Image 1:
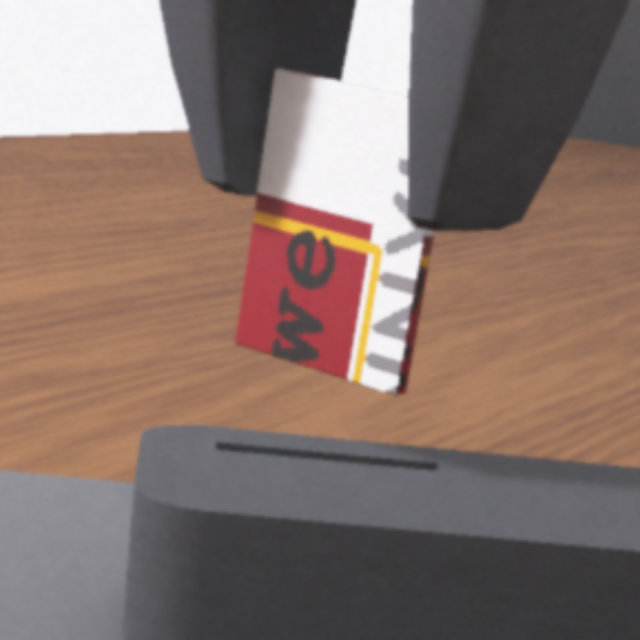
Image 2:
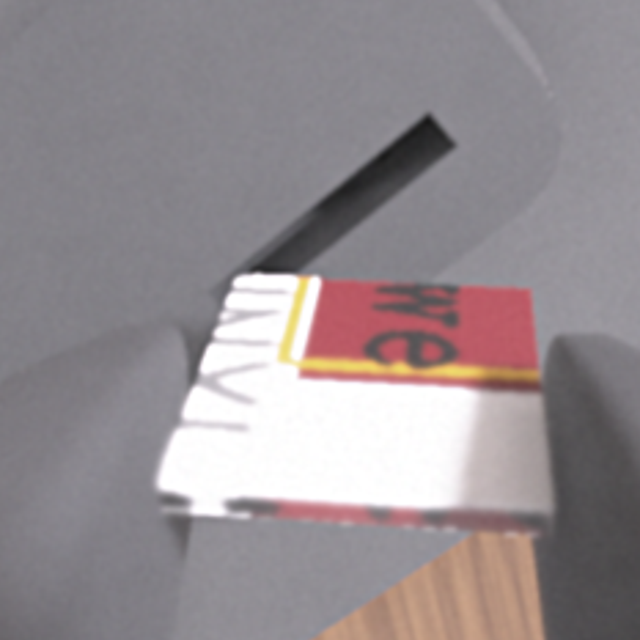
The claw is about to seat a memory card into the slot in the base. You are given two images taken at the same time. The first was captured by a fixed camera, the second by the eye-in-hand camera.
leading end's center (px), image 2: (382,292)
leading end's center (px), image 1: (318,368)
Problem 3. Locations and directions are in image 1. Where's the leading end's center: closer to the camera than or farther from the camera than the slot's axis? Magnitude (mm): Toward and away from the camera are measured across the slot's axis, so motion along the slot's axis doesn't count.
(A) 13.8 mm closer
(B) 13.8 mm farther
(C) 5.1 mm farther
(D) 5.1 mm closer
C
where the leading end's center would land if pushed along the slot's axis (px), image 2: (383,251)
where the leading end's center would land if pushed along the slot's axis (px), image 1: (309,444)
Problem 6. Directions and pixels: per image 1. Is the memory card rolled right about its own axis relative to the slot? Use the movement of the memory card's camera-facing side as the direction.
no
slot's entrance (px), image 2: (328,221)
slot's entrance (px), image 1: (328,456)
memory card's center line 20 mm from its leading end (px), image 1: (346,195)
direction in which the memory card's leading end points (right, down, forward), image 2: [0.14, -0.46, 0.88]
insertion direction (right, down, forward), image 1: [-0.11, 0.95, 0.31]
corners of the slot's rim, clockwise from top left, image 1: (215,441), (437,463), (441,471), (215,449)
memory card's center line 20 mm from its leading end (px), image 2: (365,412)
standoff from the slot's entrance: 9.0 mm
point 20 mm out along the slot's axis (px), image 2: (315,315)
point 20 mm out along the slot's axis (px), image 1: (347,282)
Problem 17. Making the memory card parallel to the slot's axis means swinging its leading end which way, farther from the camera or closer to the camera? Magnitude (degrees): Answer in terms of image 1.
1° closer
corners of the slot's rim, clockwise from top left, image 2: (207,292), (429,111), (458,145), (236,322)
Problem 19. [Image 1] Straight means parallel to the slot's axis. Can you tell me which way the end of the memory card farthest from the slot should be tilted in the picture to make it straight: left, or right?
Left
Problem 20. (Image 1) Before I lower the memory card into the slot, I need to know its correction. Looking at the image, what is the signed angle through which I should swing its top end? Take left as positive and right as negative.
3°
